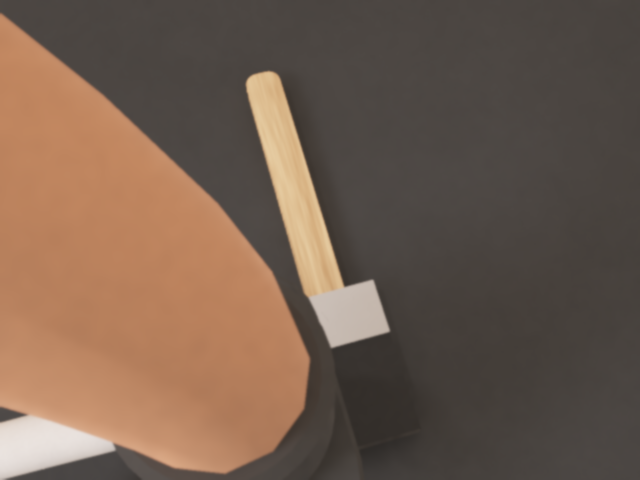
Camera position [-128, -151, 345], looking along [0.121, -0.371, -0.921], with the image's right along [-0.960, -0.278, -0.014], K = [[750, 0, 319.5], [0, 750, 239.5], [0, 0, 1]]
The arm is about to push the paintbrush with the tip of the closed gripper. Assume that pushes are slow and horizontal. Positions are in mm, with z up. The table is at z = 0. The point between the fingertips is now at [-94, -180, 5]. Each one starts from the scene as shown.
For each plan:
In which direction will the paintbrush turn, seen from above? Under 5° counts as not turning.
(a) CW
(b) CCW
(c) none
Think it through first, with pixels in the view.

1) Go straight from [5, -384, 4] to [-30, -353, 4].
Center of mass: [321, 283]
Path: [213, 48] to [256, 107]
Looking along the push, its line passes 25 mm left of the center of mass.
The fingertip meets that side 32° from head-on, so it slides along it, and the force ends up near the center of mass.
Answer: c

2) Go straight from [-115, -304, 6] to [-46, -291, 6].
Center of mass: [321, 283]
Path: [389, 228] to [247, 216]
Looking along the push, its line passes 32 mm right of the center of mass.
Pushing on the right turns it counterclockwise.
Answer: b

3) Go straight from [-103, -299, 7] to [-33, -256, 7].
Center of mass: [321, 283]
Path: [364, 228] to [199, 271]
Looking along the push, its line passes 22 mm right of the center of mass.
Pushing on the right turns it counterclockwise.
Answer: b

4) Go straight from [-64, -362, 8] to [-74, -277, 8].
Center of mass: [321, 283]
Path: [322, 104] to [293, 253]
Looking along the push, its line passes 16 mm right of the center of mass.
Pushing on the right turns it counterclockwise.
Answer: b

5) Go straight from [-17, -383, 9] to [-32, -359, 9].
Center of mass: [321, 283]
Path: [250, 52] to [263, 95]
Looking along the push, its line passes 2 mm right of the center of mass.
That leaves almost no lever to turn it.
Answer: c

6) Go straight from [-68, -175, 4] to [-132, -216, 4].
Center of mass: [321, 283]
Path: [212, 460] to [379, 409]
Looking along the push, its line passes 64 mm right of the center of mass.
Pushing on the right turns it counterclockwise.
Answer: b
